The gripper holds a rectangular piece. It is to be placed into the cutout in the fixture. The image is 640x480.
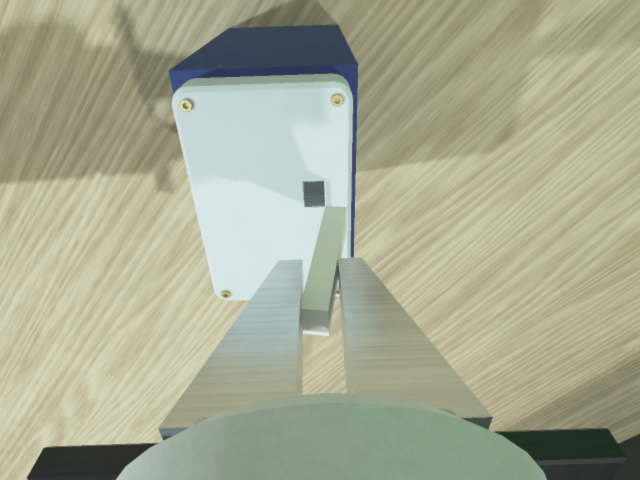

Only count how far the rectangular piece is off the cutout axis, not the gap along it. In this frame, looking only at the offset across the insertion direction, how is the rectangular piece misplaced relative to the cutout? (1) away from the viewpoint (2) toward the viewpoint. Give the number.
1

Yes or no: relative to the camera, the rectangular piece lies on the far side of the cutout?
Yes

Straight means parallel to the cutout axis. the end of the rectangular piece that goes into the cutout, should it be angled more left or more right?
left

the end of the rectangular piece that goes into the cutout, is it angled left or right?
right

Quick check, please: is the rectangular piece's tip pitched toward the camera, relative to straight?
Yes

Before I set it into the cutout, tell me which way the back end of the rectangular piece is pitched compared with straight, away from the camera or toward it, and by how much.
Away from the camera by 5°

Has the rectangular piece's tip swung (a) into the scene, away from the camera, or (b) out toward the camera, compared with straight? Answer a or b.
b

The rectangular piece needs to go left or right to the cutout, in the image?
Left

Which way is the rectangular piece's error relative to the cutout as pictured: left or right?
Right

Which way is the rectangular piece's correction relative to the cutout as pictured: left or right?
Left
